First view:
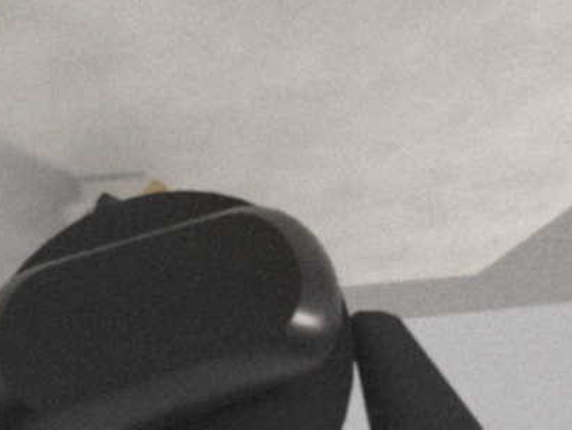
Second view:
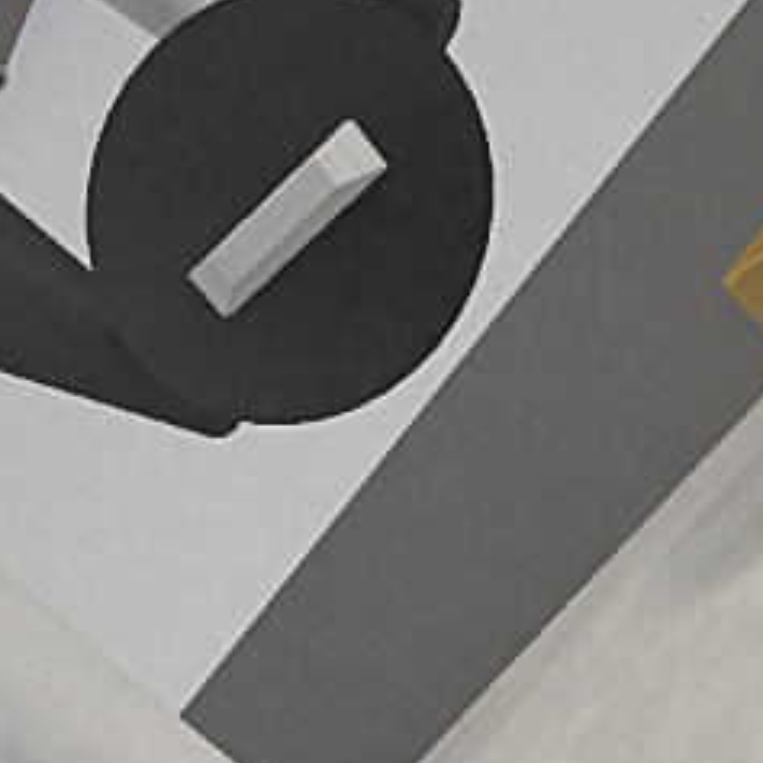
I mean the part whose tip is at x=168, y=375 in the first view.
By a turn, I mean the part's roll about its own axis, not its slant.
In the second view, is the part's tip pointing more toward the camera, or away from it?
toward

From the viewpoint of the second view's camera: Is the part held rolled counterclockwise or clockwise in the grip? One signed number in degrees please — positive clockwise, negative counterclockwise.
+16.1

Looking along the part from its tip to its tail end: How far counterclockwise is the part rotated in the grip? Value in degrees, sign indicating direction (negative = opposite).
-16.1

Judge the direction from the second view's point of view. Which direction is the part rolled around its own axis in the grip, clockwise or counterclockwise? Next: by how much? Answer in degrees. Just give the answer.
16.1° clockwise
